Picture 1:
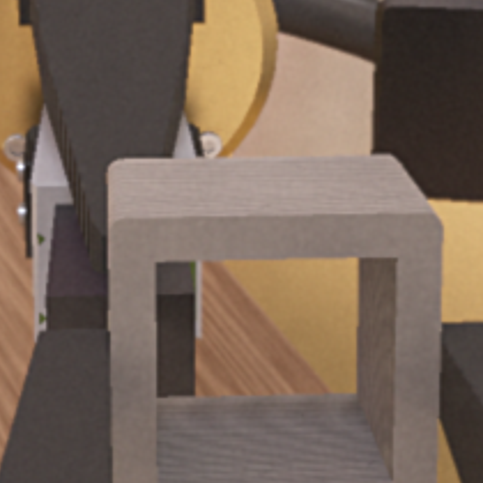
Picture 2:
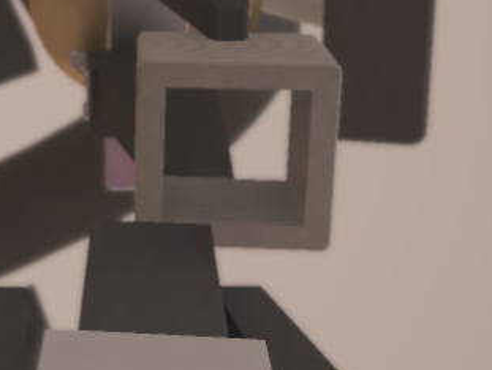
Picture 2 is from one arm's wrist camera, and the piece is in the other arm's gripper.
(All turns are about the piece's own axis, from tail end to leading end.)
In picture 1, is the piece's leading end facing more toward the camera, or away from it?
Away
